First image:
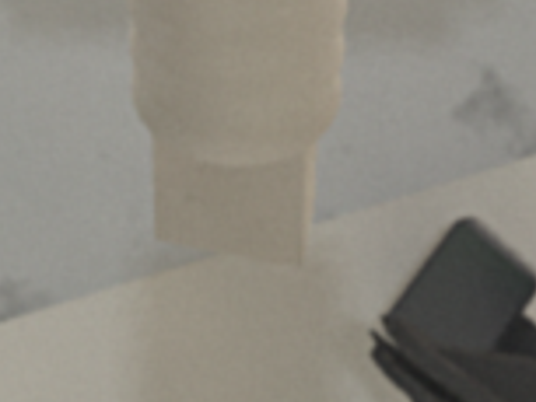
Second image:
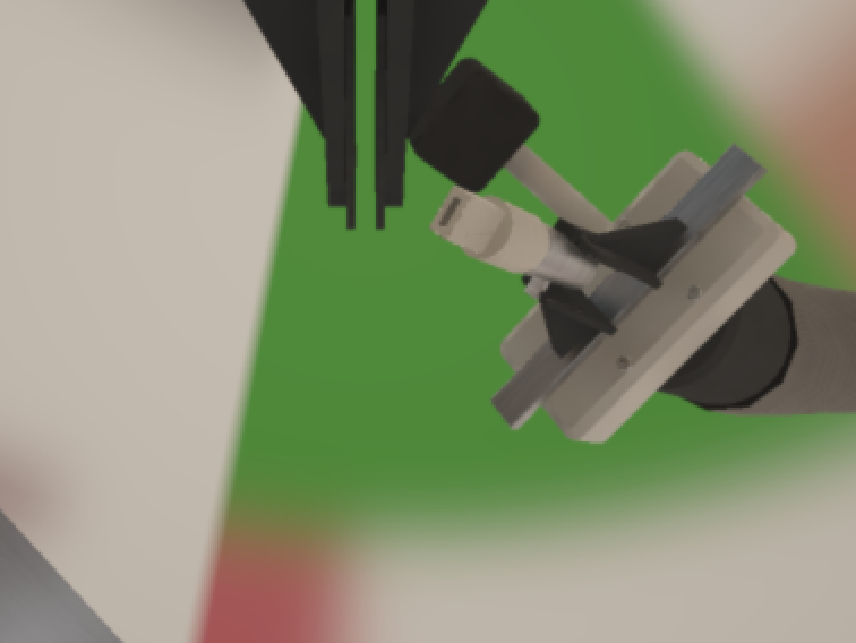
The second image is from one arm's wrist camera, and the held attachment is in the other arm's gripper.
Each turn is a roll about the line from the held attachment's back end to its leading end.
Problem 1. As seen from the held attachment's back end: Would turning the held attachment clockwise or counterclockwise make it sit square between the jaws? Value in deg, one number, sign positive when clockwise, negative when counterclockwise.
-13
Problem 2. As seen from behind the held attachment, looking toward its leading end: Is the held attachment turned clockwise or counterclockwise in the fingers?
clockwise
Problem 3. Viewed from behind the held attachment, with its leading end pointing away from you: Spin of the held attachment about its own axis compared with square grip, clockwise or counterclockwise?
clockwise
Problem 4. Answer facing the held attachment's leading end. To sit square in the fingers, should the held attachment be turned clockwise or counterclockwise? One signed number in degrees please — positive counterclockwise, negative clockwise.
-13
